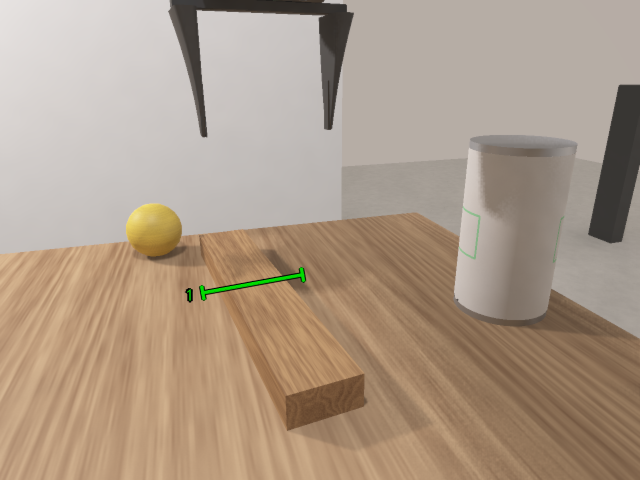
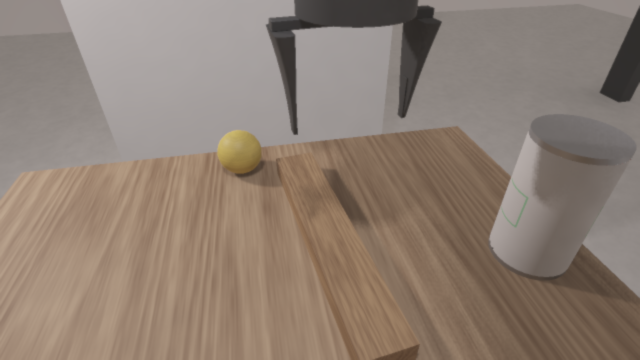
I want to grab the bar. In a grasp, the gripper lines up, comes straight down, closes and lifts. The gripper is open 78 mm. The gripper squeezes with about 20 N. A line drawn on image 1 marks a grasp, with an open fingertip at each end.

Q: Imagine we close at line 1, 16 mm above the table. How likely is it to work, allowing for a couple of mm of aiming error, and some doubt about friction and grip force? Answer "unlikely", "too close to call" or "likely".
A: likely

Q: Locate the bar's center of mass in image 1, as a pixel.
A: (257, 295)
